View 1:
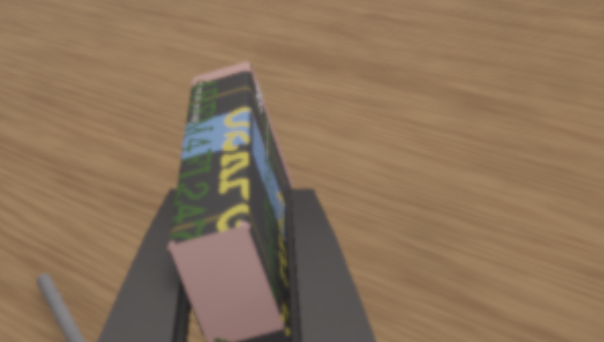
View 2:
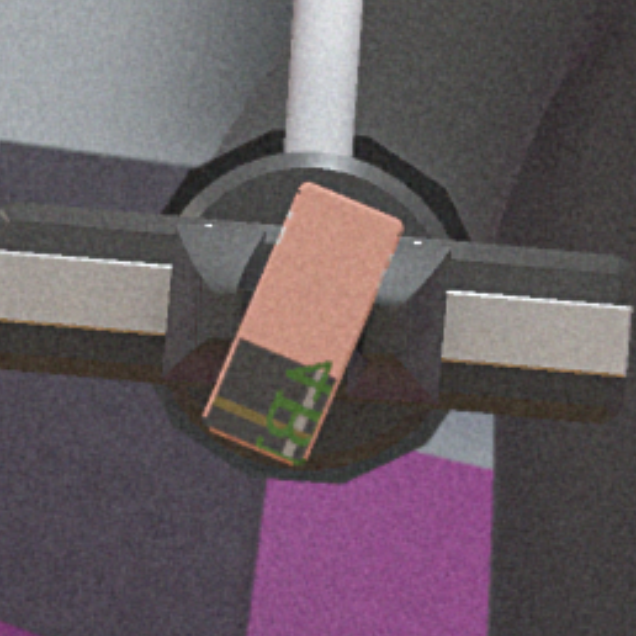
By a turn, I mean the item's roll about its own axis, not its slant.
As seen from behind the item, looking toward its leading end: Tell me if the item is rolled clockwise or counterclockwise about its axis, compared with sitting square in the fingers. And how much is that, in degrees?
18° counterclockwise
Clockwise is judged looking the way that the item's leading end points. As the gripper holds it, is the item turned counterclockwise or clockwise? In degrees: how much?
18° counterclockwise
